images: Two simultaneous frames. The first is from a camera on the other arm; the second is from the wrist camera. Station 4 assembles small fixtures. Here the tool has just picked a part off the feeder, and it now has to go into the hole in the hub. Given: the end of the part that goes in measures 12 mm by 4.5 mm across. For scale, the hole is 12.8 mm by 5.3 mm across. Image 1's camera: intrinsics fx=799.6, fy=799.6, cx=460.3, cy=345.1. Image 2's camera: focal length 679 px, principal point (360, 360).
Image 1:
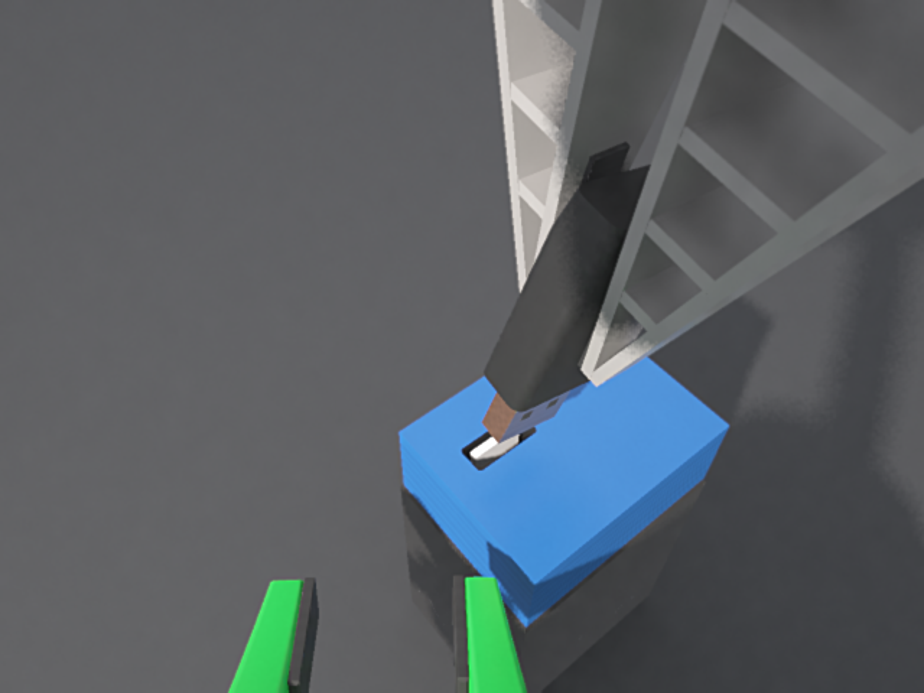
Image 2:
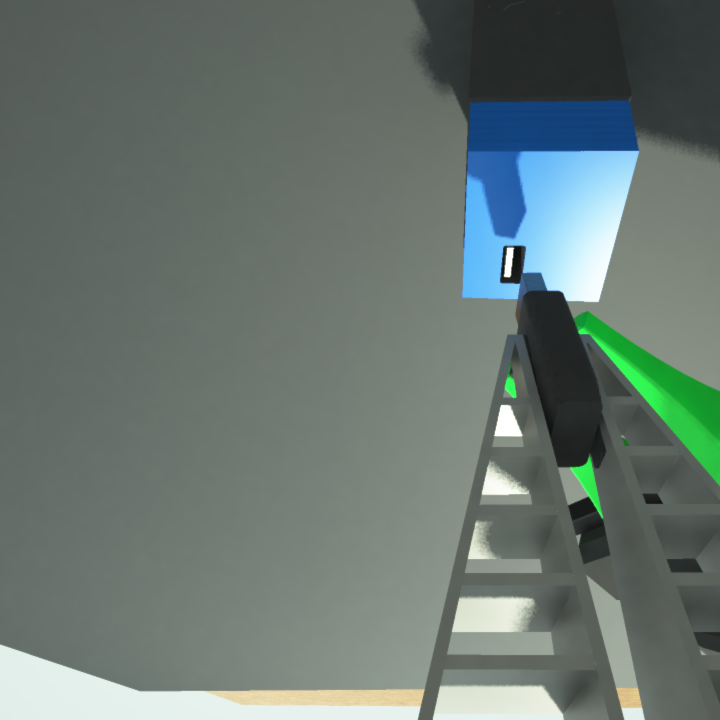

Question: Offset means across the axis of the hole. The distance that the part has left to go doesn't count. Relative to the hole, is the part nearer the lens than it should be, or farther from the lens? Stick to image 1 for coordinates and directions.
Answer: Nearer
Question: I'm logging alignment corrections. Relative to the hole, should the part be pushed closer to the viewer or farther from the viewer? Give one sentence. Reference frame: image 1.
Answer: It should be pushed farther from the viewer.
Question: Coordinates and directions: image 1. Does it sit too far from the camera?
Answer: No.
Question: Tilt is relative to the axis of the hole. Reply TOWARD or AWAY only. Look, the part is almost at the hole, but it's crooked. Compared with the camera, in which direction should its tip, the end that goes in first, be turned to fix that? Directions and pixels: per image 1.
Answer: AWAY
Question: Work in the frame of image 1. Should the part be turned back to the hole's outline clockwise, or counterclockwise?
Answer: counterclockwise
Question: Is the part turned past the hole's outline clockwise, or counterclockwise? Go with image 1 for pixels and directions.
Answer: clockwise
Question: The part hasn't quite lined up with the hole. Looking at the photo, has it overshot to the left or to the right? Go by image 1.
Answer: It has overshot to the right.
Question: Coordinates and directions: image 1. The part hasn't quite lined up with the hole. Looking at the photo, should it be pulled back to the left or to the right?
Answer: It should be pulled back to the left.
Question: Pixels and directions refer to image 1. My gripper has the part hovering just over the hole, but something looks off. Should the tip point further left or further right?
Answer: Further right.
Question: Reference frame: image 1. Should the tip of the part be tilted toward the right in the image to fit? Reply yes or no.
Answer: yes
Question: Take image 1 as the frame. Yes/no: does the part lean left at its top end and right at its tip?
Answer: no
